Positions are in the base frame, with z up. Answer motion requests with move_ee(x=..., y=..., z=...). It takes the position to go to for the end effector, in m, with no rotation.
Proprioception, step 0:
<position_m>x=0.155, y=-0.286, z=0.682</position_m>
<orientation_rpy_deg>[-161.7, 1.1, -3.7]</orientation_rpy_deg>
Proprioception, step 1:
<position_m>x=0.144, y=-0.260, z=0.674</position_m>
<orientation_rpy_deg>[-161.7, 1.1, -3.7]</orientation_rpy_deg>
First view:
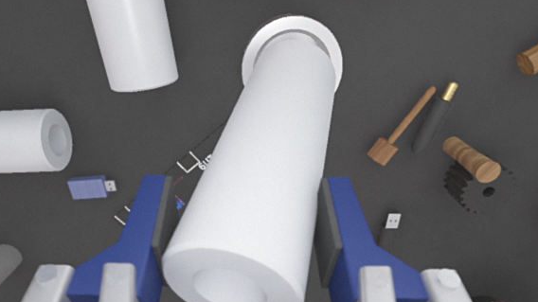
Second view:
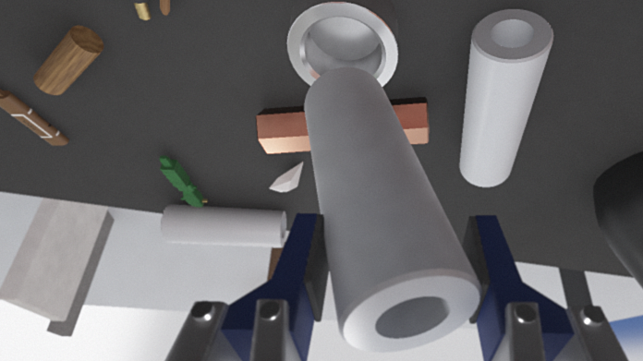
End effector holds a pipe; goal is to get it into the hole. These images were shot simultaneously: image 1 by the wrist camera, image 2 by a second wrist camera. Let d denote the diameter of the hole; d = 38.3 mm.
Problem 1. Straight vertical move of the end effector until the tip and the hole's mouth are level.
move_ee(x=0.144, y=-0.260, z=0.642)
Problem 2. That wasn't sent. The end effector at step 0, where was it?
x=0.155, y=-0.286, z=0.682
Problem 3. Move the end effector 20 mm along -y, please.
move_ee(x=0.144, y=-0.280, z=0.674)
